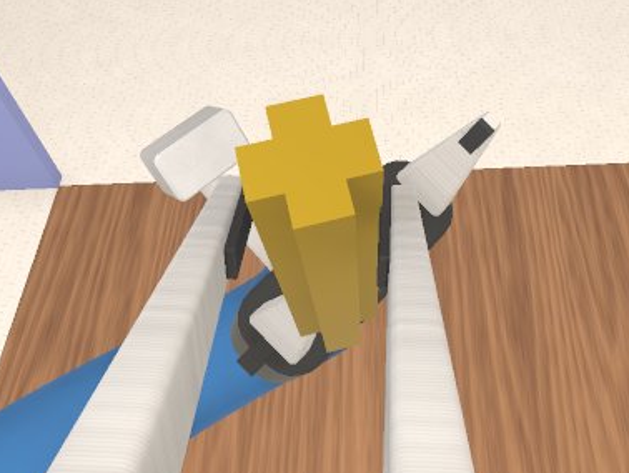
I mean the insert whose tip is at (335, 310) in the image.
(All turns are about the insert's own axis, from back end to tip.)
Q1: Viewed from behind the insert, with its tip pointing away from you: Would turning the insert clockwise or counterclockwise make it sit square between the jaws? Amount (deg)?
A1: 17° clockwise

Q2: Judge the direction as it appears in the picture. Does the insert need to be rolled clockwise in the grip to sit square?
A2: yes

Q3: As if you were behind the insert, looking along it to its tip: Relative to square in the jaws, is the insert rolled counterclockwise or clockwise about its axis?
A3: counterclockwise

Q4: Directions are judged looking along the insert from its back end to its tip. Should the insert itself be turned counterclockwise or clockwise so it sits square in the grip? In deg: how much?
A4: 17° clockwise
